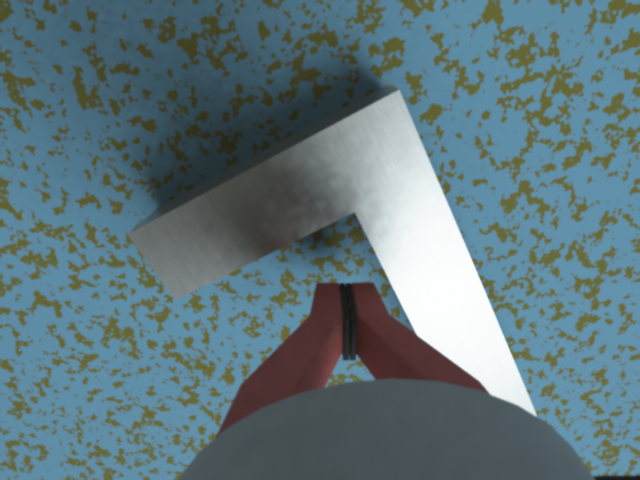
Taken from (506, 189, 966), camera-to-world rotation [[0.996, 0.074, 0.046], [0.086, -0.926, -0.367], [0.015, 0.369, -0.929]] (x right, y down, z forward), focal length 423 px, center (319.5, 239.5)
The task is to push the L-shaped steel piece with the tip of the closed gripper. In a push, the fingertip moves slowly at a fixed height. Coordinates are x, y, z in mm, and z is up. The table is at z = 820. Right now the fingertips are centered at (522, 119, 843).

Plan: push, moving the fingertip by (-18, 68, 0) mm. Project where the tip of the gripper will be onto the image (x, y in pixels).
(304, 79)

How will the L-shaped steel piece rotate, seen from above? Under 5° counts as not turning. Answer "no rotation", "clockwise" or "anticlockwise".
clockwise

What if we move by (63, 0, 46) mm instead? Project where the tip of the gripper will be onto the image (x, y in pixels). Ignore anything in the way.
(622, 416)

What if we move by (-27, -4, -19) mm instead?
(269, 280)

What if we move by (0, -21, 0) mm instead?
(338, 353)

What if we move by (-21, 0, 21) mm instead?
(276, 334)

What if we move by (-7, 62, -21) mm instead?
(340, 98)

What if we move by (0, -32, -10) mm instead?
(333, 361)
